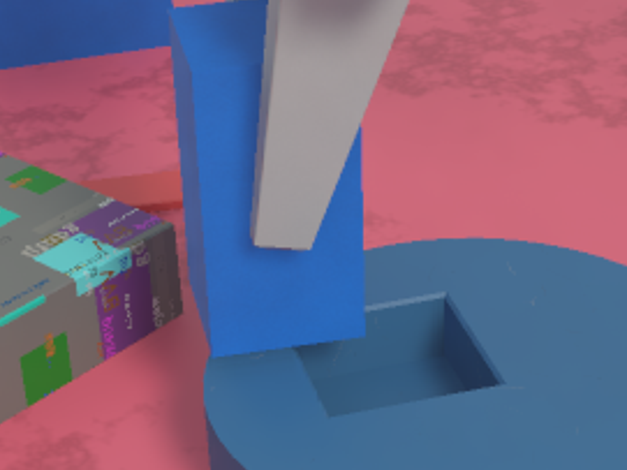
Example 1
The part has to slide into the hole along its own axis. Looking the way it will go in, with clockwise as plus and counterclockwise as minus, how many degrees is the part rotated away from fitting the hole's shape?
+3°

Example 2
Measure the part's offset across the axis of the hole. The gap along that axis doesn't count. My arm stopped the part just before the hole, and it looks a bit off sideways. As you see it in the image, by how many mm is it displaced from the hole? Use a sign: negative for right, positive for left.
+28.6 mm

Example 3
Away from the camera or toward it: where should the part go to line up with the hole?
Toward it

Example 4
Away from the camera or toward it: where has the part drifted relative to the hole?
Away from it

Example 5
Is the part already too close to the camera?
No
